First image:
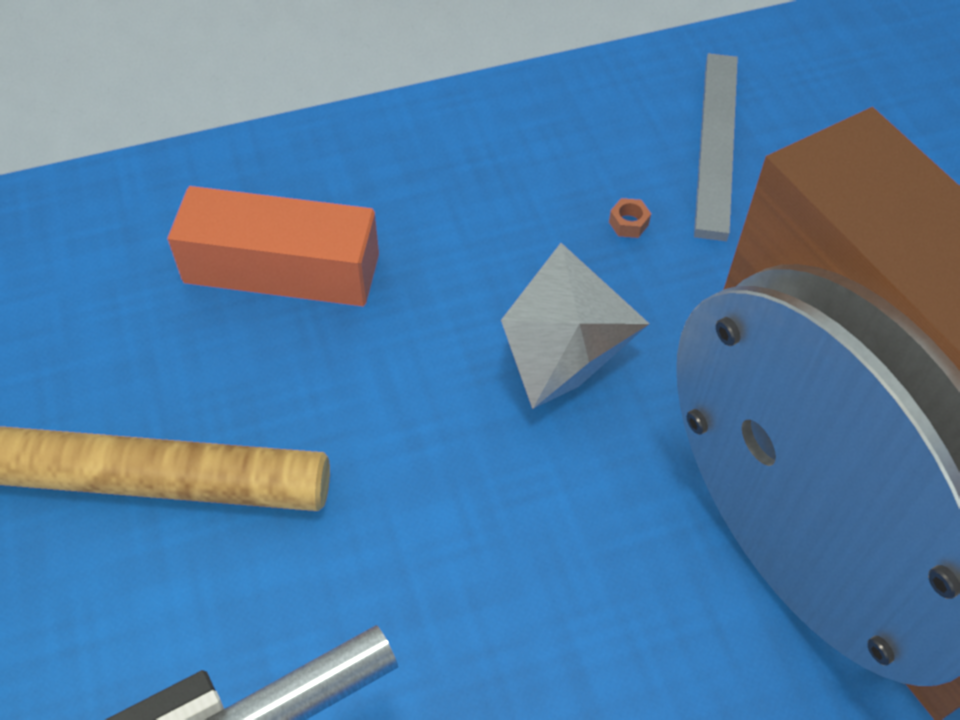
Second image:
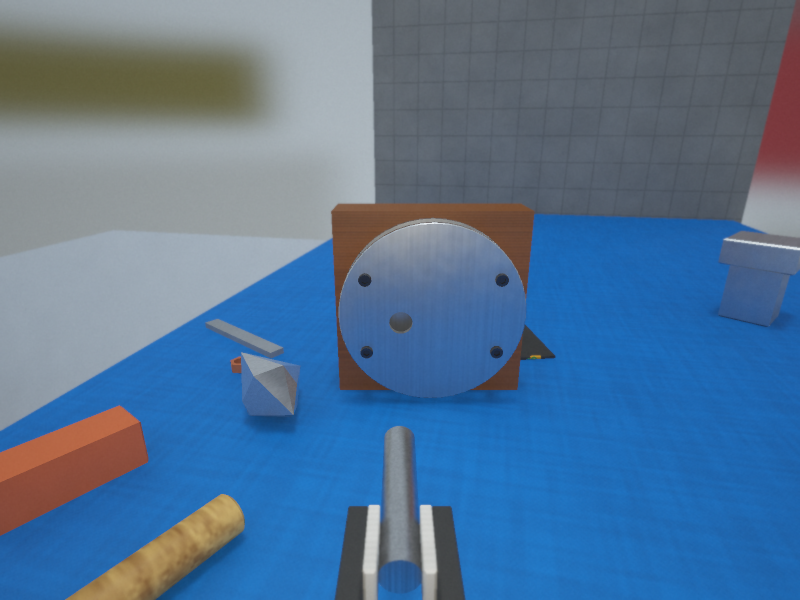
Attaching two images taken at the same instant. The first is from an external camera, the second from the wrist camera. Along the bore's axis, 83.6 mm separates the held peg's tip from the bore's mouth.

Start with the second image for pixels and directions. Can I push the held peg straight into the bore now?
Yes. It's lined up and straight, so push it straight in.
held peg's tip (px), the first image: (387, 646)
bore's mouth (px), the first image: (758, 442)
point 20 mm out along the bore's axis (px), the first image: (677, 487)
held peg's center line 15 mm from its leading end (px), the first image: (311, 688)
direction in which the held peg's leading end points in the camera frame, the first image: [0.86, -0.42, 0.29]
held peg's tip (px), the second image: (399, 439)
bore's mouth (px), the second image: (400, 322)
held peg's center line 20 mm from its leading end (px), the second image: (399, 491)
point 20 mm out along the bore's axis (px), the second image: (400, 341)
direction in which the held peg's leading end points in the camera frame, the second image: [0.00, -0.33, 0.94]
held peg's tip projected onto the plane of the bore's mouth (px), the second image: (399, 323)
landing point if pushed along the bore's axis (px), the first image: (756, 441)
